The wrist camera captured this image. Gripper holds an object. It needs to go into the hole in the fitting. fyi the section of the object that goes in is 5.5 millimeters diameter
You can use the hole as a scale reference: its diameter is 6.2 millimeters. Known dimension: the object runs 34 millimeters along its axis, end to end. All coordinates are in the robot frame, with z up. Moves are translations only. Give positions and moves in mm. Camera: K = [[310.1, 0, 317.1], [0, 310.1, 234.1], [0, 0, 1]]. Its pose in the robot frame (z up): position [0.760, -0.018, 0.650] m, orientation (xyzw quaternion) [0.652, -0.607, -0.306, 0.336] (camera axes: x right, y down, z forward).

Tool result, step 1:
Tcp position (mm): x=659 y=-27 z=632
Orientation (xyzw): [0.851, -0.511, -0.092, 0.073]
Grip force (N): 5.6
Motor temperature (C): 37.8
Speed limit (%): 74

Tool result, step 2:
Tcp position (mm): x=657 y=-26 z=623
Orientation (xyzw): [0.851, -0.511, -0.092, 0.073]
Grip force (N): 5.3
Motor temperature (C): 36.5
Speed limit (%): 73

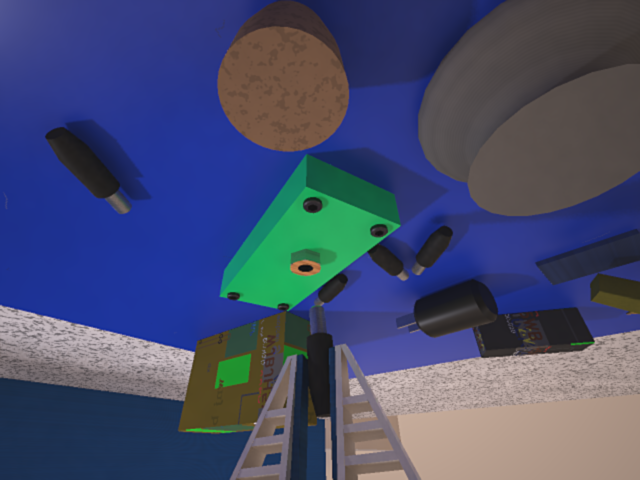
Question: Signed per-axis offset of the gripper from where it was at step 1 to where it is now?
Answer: x=-2 y=1 z=-9
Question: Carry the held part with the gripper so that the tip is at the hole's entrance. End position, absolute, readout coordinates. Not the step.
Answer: x=655 y=-22 z=606
